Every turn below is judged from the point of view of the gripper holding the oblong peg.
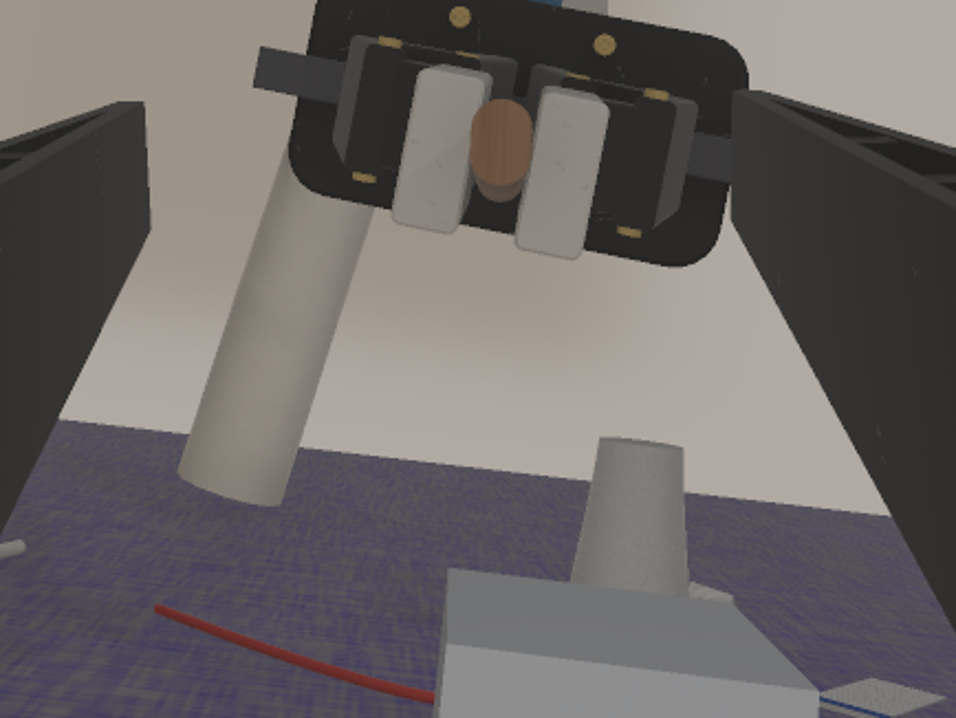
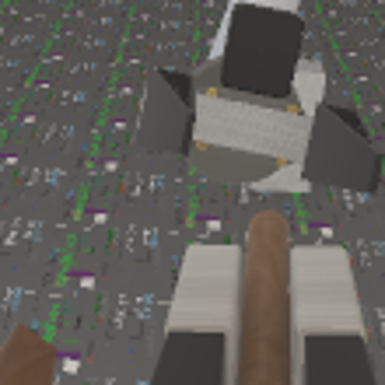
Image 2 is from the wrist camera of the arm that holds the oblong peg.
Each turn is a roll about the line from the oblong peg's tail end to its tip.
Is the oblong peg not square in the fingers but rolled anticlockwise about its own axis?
no
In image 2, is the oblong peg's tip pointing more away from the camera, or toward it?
away
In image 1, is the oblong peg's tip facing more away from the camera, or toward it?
toward
